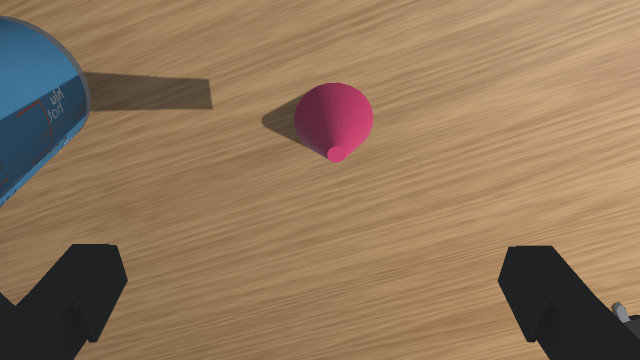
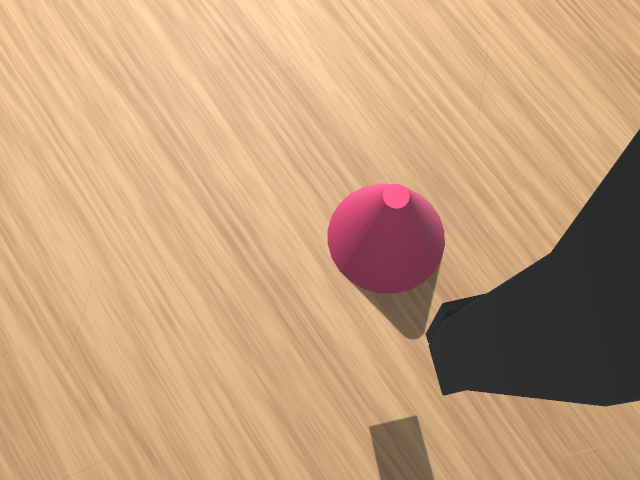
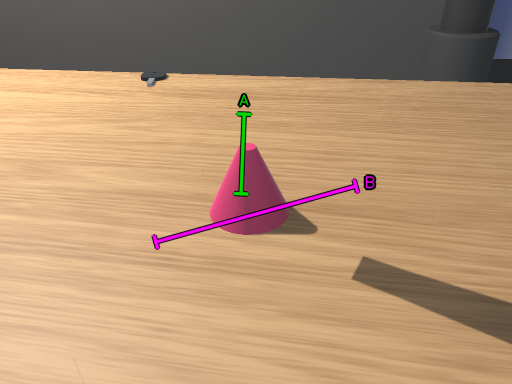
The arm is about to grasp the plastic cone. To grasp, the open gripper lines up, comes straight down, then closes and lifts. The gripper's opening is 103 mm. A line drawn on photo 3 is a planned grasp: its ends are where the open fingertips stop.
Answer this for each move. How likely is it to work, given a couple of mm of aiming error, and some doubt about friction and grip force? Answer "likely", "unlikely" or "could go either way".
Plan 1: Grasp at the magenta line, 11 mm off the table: unlikely
